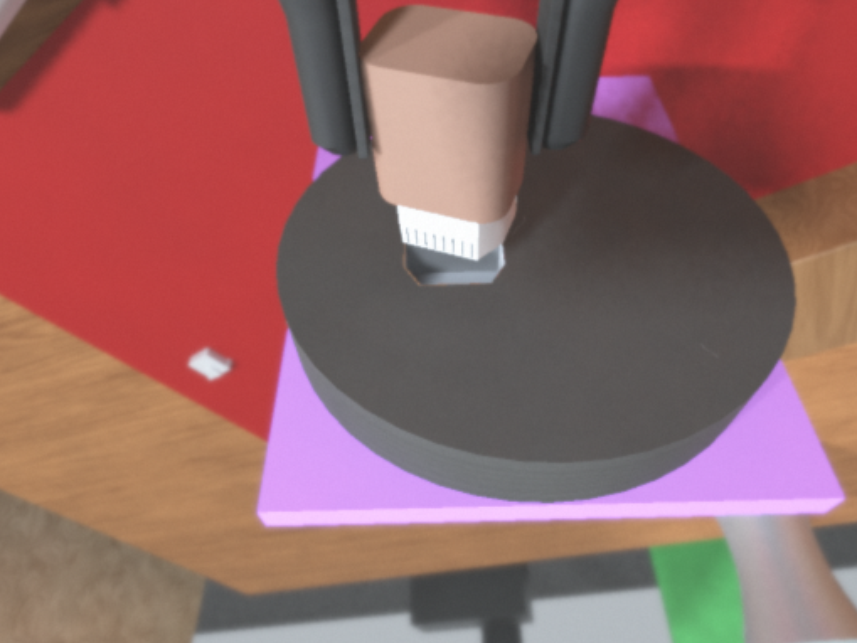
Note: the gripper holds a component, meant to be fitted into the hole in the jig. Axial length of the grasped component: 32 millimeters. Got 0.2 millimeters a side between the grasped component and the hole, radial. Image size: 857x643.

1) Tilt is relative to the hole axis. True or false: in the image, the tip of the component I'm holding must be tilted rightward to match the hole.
False
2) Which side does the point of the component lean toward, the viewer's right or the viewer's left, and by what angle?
The viewer's right, 2°
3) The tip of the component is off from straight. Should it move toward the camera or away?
toward
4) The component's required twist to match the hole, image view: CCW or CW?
CCW
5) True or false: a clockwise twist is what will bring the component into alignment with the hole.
False
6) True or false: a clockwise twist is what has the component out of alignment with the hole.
True
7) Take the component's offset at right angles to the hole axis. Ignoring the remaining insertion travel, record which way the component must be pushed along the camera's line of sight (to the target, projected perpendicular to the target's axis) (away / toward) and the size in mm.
Away, 4.4 mm
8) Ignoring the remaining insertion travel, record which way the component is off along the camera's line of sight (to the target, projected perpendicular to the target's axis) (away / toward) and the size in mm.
Toward, 4.4 mm
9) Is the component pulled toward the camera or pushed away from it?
pulled
